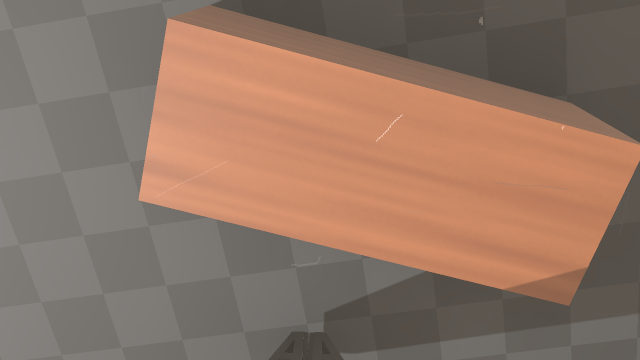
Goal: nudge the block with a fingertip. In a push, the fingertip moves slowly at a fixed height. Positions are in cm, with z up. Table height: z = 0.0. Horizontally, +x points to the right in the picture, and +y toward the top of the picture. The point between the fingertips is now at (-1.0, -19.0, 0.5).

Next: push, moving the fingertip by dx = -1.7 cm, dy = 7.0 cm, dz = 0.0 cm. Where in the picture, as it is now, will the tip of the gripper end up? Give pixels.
(236, 107)

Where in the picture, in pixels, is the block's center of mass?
(378, 146)

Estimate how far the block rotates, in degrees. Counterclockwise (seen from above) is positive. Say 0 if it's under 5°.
-31
